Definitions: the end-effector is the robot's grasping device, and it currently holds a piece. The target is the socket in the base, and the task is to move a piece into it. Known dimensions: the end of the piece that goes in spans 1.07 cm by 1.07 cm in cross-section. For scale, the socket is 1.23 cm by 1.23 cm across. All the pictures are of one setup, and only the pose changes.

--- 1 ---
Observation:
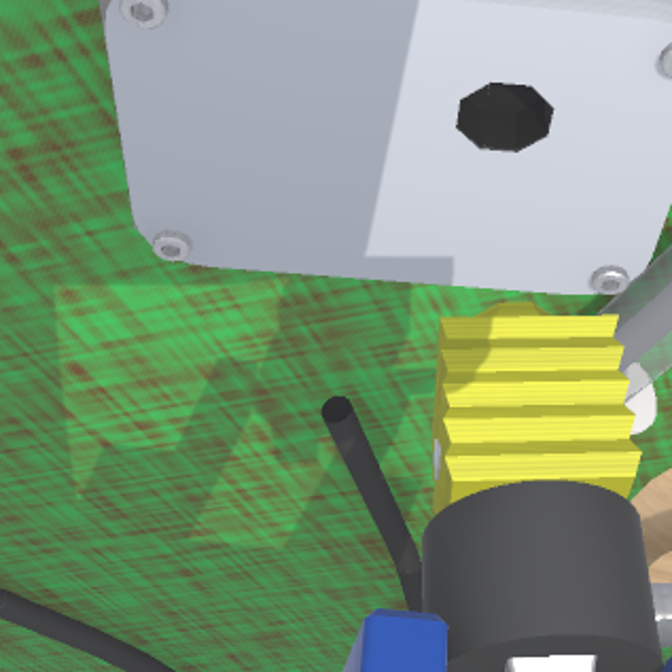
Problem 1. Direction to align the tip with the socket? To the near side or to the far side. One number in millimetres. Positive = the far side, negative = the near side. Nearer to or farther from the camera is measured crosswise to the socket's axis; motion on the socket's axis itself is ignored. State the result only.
+4

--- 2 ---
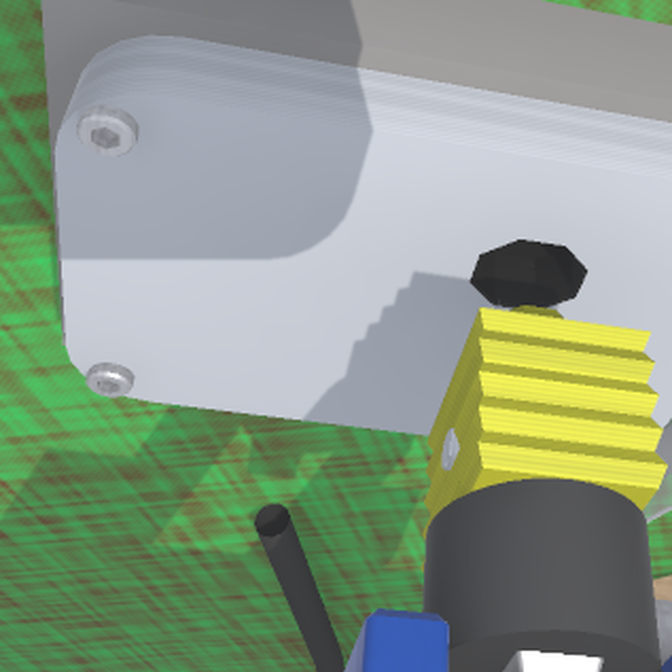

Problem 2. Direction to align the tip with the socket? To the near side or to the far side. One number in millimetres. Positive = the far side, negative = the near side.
0

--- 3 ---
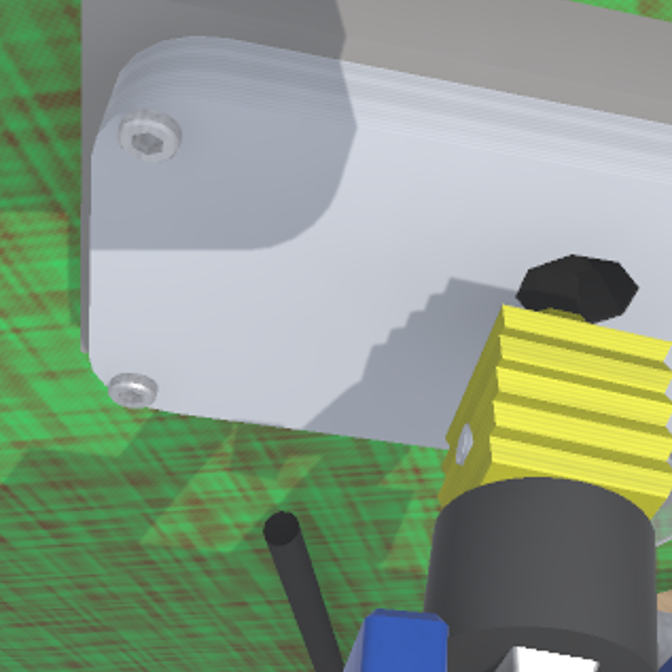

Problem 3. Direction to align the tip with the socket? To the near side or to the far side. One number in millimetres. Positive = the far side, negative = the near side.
-3

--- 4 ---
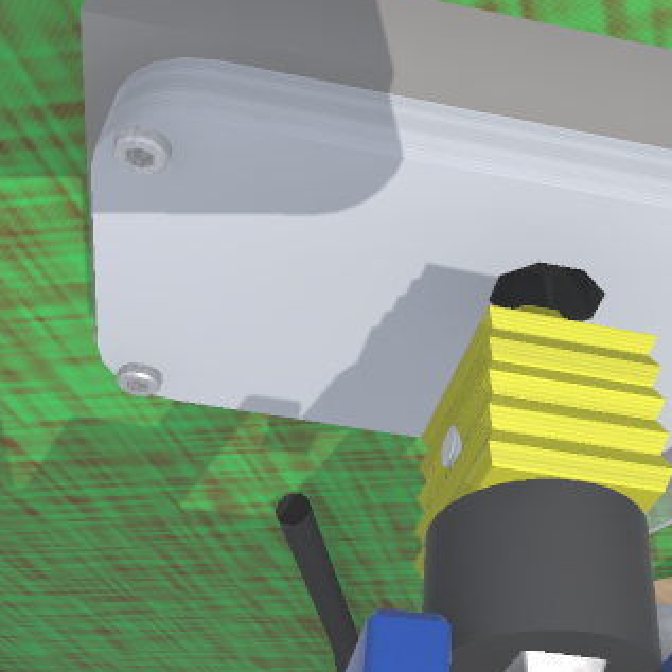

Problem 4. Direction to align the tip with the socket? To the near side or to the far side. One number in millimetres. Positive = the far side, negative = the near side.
+4
